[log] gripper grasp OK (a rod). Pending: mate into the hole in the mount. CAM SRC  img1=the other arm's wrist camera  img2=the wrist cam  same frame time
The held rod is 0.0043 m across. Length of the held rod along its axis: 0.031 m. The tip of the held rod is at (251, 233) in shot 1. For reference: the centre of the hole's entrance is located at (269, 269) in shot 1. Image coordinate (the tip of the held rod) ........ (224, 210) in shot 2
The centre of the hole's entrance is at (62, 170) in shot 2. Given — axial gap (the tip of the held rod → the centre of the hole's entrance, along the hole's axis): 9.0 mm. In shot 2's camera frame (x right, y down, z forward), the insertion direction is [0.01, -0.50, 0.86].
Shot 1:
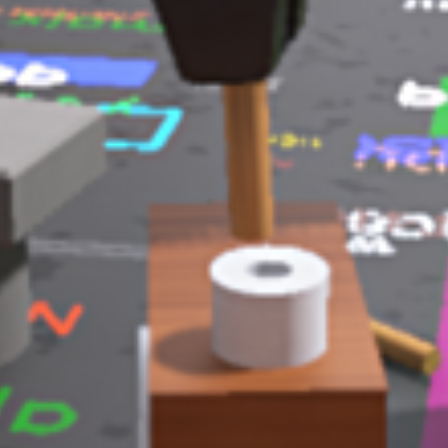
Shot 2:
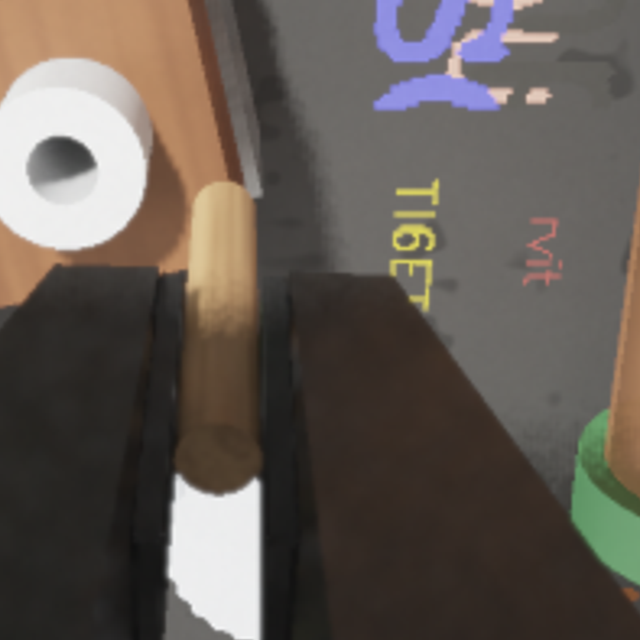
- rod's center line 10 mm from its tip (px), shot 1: (246, 136)
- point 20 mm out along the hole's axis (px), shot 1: (270, 89)
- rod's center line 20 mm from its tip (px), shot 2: (220, 351)
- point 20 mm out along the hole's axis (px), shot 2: (23, 274)
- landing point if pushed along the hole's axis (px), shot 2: (225, 169)
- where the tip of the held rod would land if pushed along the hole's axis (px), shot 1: (251, 316)

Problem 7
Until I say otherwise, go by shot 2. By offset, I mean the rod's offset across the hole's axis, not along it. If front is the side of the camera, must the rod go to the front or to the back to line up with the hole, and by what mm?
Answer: To the back, 2.9 mm.

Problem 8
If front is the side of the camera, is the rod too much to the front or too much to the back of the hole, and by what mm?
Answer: Too much to the front, 2.9 mm.

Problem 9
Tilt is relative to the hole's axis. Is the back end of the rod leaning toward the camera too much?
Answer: No

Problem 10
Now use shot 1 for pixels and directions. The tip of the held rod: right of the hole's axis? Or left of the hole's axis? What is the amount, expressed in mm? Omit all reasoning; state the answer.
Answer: left, 1.8 mm

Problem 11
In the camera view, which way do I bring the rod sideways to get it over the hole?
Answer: To the right
